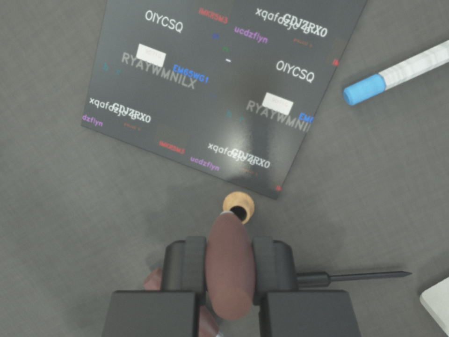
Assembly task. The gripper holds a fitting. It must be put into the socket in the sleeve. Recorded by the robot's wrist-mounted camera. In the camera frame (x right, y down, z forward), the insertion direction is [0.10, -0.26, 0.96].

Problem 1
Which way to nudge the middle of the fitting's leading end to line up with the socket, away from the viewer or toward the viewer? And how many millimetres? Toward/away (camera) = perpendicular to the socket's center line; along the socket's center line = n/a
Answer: Toward, 1.6 mm
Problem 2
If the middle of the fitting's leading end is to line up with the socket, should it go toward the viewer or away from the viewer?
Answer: Toward
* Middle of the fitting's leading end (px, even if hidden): [227, 216]
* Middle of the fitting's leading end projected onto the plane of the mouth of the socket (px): [227, 215]
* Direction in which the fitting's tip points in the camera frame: [-0.01, -0.27, 0.96]
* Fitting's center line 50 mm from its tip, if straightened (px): [211, 296]
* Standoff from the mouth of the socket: 0.9 mm
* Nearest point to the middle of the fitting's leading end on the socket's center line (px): [237, 215]
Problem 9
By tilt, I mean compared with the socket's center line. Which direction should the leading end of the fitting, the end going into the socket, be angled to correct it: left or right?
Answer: right
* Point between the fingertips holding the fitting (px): [228, 245]
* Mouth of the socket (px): [237, 214]
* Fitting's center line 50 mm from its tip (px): [231, 299]
